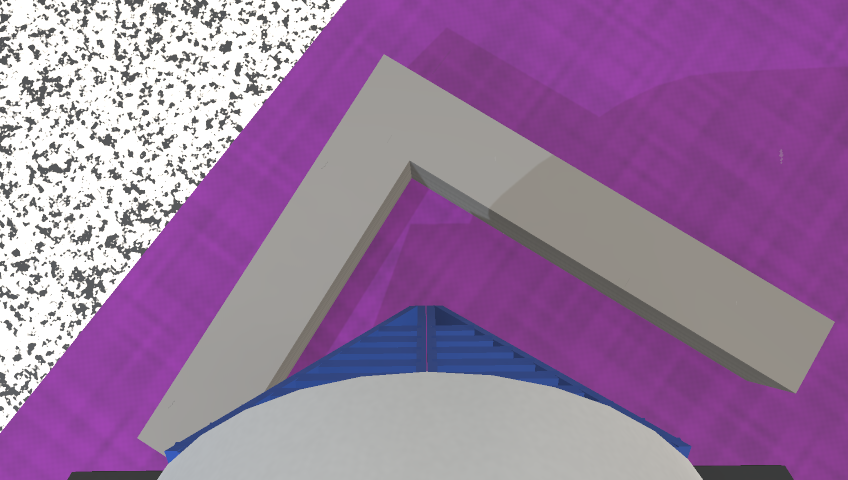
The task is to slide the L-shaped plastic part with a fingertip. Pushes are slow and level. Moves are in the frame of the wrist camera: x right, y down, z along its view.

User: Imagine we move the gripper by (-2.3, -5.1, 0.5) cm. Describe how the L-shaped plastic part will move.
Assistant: It slides, and turns clockwise by about 20° (seen from above).
